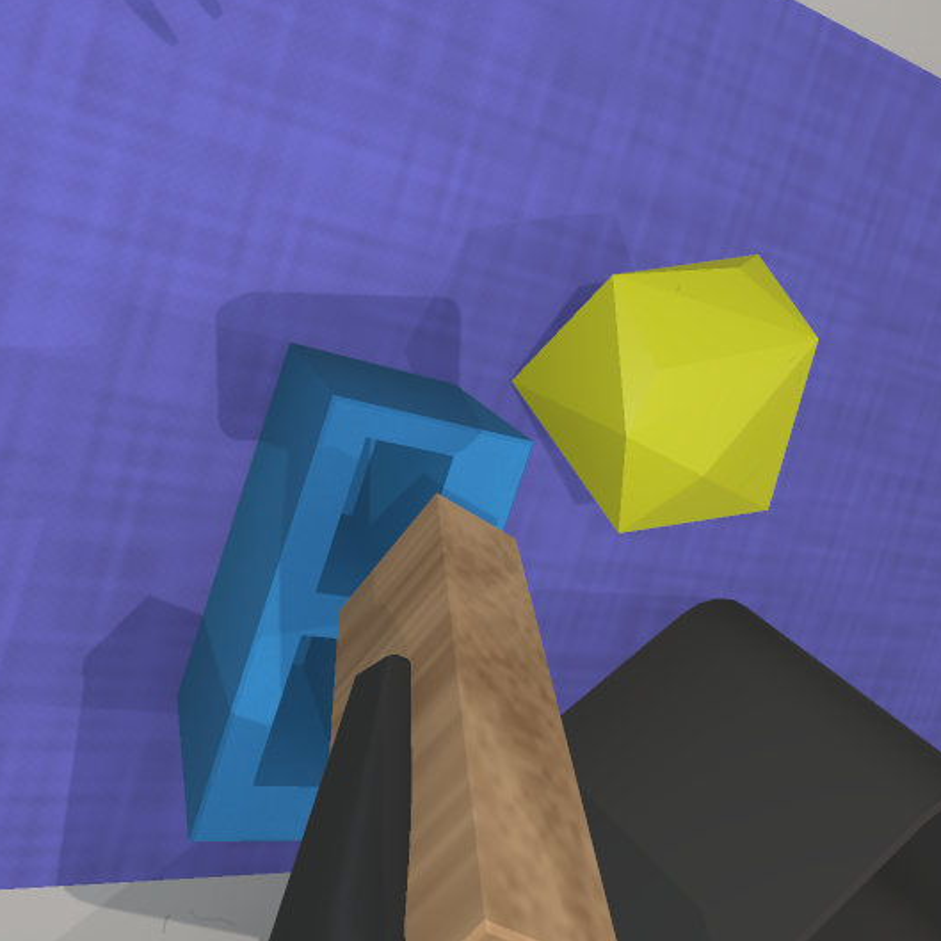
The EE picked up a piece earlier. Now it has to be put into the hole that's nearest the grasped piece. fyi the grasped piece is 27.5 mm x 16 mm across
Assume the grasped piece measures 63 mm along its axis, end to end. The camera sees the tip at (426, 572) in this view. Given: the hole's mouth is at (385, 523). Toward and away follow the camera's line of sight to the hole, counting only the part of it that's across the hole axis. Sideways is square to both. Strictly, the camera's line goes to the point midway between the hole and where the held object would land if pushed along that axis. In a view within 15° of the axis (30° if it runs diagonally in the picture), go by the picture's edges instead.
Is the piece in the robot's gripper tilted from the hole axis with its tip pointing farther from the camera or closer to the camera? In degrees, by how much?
0°
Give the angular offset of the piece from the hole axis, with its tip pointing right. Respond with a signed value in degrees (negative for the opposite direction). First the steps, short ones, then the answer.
Tip at (426, 572)
50 mm back along its center line: (451, 888)
If it were straight, that would be at (583, 799)
The difference has a component of 162.8 px left
At about 9.83 px/mm, that's 162.8 / 9.83 = 16.6 mm
Its back end leans asin(16.6 / 50) = 19° that way, so its tip points right
Answer: 19
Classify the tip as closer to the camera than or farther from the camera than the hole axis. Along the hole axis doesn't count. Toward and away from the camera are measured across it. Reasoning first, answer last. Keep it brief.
Tip at (426, 572), hole at (385, 523)
Gap along the axis ≈ 11.5 mm
Pushed straight in, it lands at (404, 541)
Its miss has a component of 26.1 px farther from the camera
Scale that way ≈ 4.89 px/mm
Offset = 26.1 / 4.89 = 5.3 mm
Answer: Farther
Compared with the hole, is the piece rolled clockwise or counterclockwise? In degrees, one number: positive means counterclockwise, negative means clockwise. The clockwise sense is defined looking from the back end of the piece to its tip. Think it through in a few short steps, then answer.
Across its tip, its midline runs from (389, 552) to (462, 592)
Matched to the hole, that would run from (384, 561) to (468, 584)
So it's rolled about 15° clockwise
Answer: -15
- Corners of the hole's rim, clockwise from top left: (366, 437), (454, 456), (404, 603), (315, 592)
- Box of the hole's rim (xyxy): [315, 437, 454, 603]
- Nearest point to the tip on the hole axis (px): (406, 553)
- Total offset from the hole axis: 5.4 mm
